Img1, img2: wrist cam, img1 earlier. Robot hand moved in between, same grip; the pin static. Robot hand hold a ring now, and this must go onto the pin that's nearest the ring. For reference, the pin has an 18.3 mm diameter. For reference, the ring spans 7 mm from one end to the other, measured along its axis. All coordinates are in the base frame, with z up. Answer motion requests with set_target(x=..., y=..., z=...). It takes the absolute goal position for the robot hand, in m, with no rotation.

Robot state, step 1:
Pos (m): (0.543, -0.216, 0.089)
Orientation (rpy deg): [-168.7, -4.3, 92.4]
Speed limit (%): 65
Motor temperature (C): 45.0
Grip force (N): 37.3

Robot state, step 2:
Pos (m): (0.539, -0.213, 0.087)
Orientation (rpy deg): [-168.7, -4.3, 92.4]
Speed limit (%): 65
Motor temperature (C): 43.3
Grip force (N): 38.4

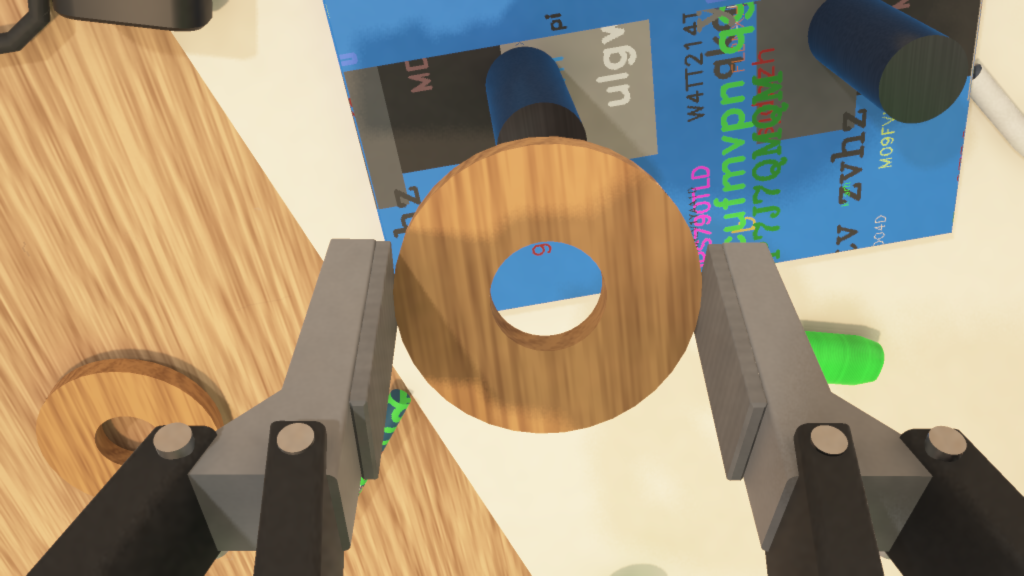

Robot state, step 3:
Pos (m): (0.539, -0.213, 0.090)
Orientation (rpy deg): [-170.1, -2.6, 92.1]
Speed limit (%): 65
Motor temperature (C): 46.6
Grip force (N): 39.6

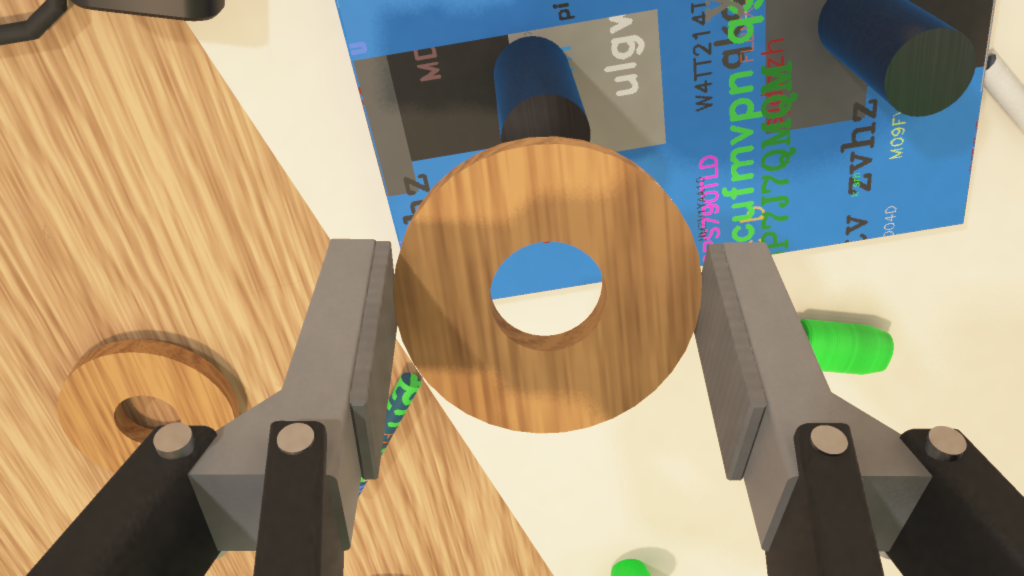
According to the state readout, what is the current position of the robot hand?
(0.539, -0.213, 0.090)
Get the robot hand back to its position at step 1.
set_target(x=0.543, y=-0.216, z=0.089)
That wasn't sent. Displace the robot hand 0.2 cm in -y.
set_target(x=0.539, y=-0.215, z=0.090)
